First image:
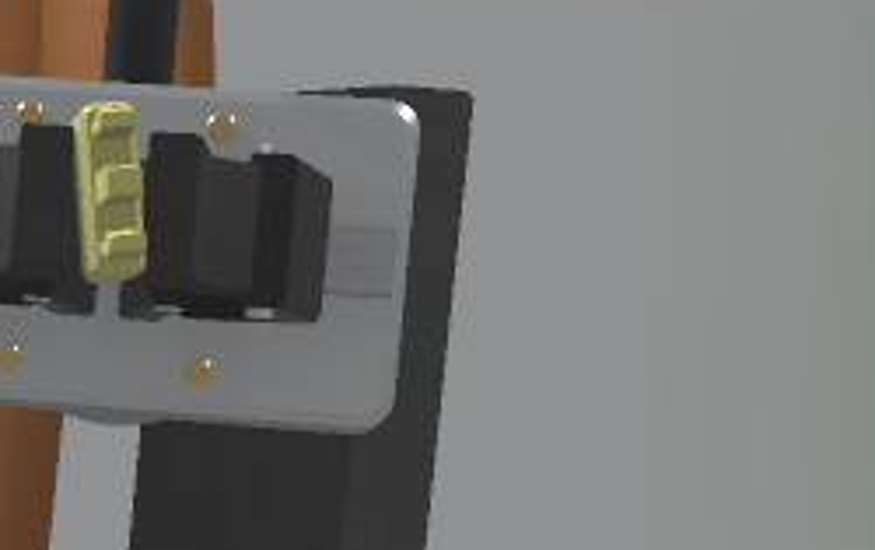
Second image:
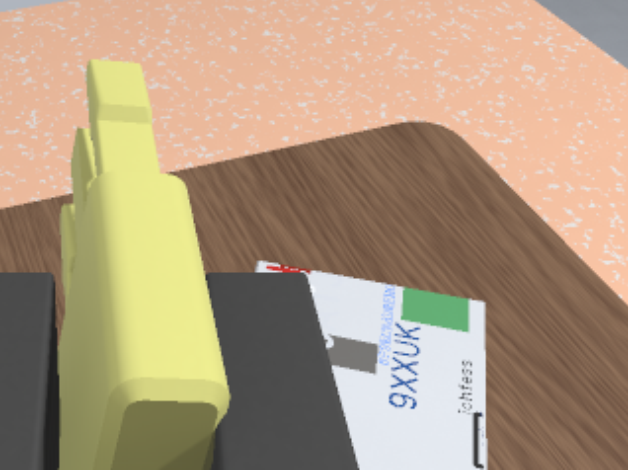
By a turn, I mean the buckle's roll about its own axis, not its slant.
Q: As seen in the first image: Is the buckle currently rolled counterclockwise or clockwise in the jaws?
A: Counterclockwise
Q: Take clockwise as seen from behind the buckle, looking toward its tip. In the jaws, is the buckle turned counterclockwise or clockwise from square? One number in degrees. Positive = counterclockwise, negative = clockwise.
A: -9
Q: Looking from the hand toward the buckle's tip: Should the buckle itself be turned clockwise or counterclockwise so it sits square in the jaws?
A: Counterclockwise
